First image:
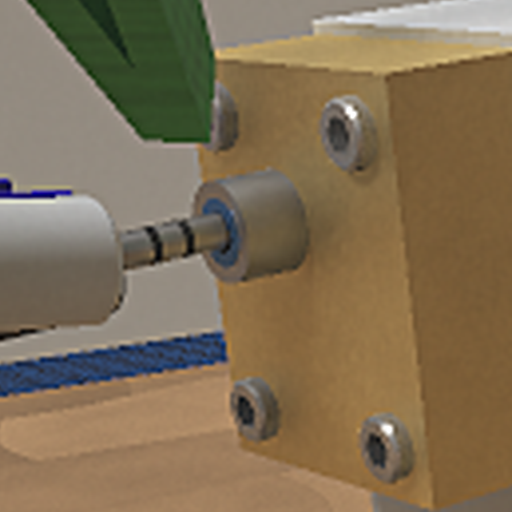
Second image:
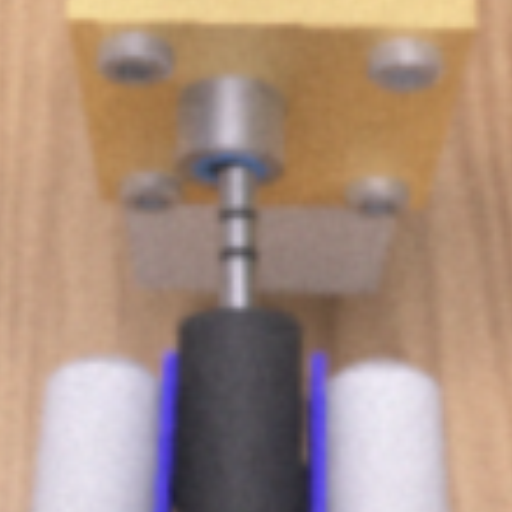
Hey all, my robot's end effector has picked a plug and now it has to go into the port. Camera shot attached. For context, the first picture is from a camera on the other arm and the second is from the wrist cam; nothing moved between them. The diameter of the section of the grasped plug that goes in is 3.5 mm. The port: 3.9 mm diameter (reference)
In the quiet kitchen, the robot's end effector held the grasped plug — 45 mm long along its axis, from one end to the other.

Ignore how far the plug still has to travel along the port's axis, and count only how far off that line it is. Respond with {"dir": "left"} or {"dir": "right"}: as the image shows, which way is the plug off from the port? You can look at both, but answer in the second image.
{"dir": "right"}
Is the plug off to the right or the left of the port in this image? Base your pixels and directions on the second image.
The right
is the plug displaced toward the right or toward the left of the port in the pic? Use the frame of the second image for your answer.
toward the right
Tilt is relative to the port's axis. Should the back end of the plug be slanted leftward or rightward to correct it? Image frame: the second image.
It should be slanted leftward.
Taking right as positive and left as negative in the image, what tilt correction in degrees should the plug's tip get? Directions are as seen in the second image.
2°
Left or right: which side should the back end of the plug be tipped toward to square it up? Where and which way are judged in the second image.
Left
